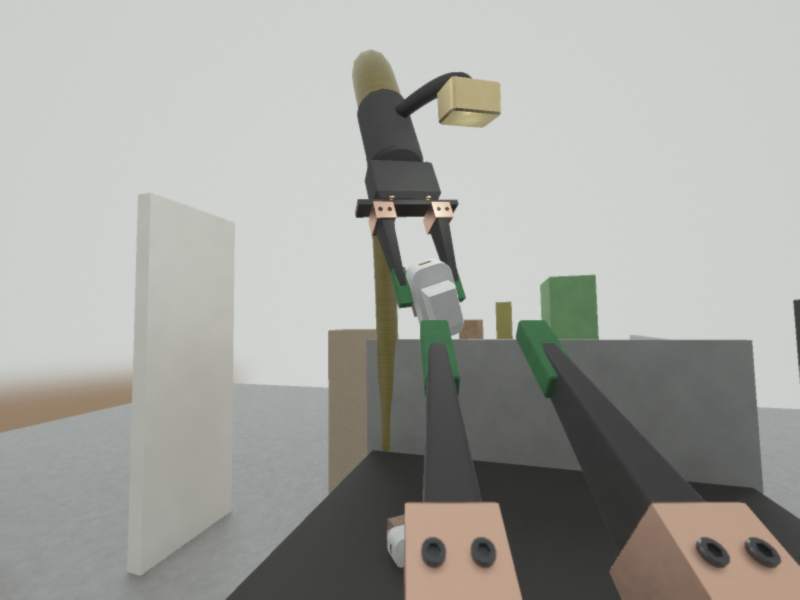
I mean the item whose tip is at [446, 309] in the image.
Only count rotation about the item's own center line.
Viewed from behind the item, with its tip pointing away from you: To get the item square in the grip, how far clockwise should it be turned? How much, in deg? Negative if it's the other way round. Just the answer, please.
-16

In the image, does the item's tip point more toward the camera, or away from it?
Toward

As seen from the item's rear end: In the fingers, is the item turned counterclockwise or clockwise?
Clockwise

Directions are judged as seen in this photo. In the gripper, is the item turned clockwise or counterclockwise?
Counterclockwise
